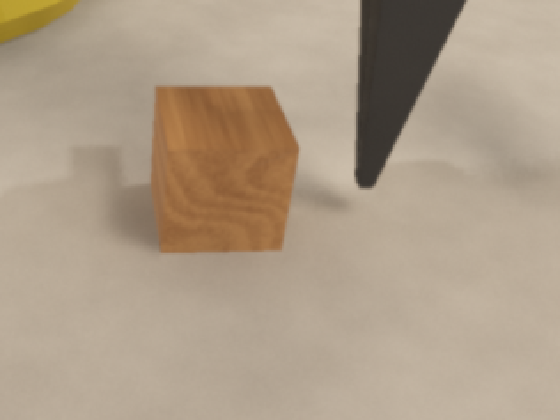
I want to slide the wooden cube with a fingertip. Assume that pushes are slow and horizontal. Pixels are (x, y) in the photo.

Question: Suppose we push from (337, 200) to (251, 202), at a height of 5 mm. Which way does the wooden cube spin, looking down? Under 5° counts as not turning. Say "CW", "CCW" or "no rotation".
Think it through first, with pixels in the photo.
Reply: In the photo, it goes mostly left.
The center of mass is at (217, 167). Projected to the push's height, it's at (214, 201).
The push's line passes through the center of mass.
Pushing left, through the center of mass, slides it with almost no turn.
Answer: no rotation
